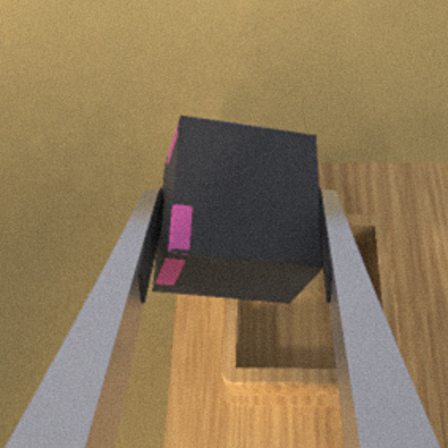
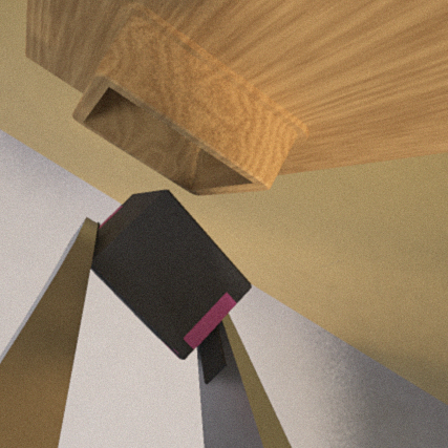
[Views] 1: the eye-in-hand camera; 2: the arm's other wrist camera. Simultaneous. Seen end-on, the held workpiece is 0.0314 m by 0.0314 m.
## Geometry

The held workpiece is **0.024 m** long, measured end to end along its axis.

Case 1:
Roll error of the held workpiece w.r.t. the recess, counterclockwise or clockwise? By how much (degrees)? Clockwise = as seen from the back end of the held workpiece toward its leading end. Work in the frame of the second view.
counterclockwise, 0.5 degrees

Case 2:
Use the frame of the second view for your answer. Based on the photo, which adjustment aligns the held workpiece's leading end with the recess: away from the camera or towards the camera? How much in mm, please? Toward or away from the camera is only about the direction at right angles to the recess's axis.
towards, 15.5 mm

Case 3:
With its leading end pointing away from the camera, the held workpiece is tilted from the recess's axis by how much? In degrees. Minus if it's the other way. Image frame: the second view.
4.2

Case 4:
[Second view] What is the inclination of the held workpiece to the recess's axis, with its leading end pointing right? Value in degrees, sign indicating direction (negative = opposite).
16.6

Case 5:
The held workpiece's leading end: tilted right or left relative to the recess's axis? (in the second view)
right
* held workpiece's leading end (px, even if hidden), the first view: [224, 232]
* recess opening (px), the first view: [309, 292]
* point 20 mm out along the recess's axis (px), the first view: [311, 262]
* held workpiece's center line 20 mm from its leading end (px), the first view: [244, 196]
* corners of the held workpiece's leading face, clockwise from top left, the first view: [166, 168], [283, 183], [286, 301], [154, 289]
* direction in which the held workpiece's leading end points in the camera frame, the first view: [-0.27, 0.57, 0.78]
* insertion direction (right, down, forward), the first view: [0.03, 0.58, 0.81]
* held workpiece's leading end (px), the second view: [188, 234]
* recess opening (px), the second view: [158, 149]
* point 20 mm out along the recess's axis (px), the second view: [116, 224]
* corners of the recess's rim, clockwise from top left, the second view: [108, 86], [253, 183], [190, 190], [82, 122]
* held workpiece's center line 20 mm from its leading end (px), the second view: [134, 288]
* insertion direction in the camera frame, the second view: [0.48, -0.87, 0.12]
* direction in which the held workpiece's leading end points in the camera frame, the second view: [0.70, -0.69, 0.18]
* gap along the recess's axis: 12.1 mm
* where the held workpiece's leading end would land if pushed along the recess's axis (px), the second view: [209, 194]
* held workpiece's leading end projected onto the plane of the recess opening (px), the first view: [228, 252]
